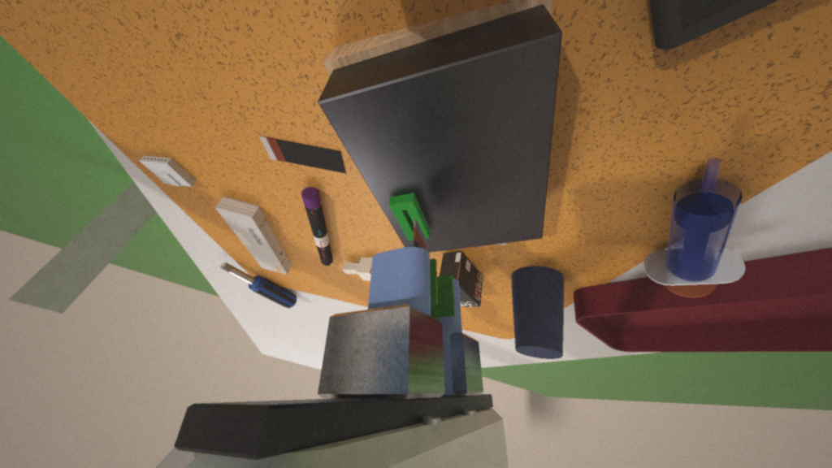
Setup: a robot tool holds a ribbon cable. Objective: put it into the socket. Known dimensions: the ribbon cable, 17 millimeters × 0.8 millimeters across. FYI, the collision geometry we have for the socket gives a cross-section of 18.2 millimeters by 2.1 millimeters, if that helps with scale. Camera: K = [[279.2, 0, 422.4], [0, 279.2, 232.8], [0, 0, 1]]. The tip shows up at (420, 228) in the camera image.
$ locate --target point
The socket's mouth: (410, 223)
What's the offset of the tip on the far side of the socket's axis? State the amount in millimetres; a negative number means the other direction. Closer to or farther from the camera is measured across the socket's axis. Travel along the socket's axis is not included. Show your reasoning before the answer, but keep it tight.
Tip at (420, 228), socket at (410, 223)
Gap along the axis ≈ 4.1 mm
Pushed straight in, it lands at (420, 221)
Its miss has a component of 2.1 px closer to the camera
Scale that way ≈ 1.35 px/mm
Offset = 2.1 / 1.35 = 1.6 mm
Final answer: -1.6

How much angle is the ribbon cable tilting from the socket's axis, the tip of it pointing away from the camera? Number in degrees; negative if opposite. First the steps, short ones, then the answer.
If it were straight, the ribbon cable would be seen about 53° from end-on
It's seen about 60° from end-on
Its rear end leans 60 - 53 = 7° farther from the camera, so its tip points closer to the camera
Final answer: -7

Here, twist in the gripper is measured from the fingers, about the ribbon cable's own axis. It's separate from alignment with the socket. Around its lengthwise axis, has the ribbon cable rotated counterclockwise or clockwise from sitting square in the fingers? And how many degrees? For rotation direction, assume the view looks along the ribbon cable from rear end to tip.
Clockwise, 10 degrees

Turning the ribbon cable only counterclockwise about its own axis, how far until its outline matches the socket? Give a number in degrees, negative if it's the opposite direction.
1

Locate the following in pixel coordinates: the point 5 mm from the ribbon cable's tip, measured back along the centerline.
(420, 238)

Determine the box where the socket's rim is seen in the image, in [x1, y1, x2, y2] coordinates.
[402, 210, 418, 234]

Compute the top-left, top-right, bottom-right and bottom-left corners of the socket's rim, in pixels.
(402, 210), (406, 210), (418, 234), (414, 234)

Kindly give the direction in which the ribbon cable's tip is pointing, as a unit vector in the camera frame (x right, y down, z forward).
[0.00, -0.87, 0.49]

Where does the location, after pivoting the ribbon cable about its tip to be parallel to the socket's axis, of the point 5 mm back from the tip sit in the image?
(419, 237)
